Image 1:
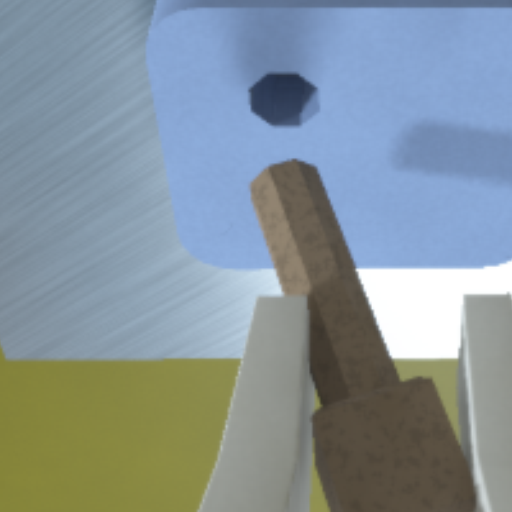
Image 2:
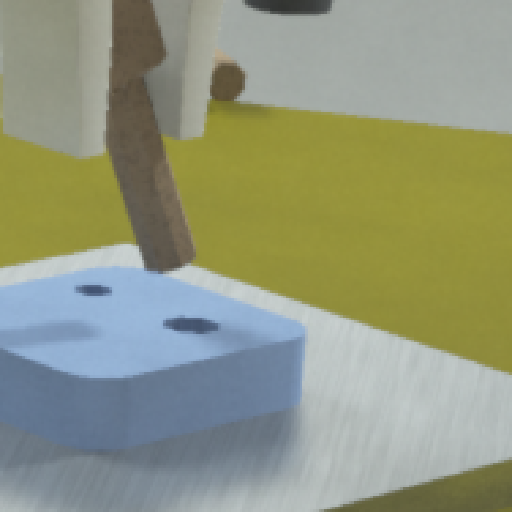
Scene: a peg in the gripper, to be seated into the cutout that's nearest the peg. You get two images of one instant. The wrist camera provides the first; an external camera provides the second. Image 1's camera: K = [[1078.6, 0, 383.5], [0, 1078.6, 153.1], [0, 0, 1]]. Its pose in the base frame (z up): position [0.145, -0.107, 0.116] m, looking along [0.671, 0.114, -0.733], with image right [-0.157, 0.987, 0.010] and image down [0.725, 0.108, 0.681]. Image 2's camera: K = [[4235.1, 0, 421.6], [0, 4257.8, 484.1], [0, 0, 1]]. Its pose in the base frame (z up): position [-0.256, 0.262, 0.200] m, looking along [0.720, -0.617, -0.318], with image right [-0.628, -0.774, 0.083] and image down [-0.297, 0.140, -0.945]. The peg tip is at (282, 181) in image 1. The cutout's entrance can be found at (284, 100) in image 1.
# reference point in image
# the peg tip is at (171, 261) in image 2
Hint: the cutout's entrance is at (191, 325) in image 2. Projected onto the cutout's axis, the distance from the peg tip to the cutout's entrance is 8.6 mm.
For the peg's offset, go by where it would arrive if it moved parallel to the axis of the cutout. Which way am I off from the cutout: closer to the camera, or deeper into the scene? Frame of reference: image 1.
Deeper into the scene.

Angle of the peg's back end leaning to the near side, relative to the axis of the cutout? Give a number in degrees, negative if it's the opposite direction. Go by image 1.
-7

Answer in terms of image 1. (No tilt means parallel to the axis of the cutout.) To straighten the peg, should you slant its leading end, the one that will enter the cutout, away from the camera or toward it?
away

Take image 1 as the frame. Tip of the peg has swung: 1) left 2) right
1
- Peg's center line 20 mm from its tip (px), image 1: (336, 326)
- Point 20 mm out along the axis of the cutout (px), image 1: (273, 223)
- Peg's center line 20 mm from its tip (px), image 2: (133, 140)
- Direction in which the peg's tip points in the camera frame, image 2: [0.25, 0.86, 0.44]
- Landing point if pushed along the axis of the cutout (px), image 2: (167, 316)
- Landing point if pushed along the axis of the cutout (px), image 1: (287, 131)

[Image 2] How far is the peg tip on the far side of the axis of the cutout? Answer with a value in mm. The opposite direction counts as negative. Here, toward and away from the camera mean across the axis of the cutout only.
3.4
